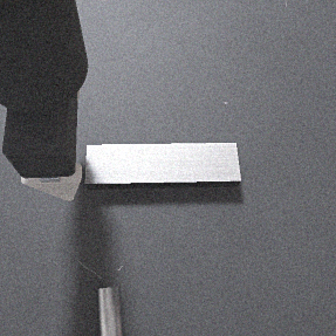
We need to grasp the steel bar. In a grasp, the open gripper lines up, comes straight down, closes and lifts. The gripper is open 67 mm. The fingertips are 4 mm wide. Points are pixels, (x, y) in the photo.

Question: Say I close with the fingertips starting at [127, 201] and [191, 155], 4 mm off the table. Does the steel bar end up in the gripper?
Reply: No
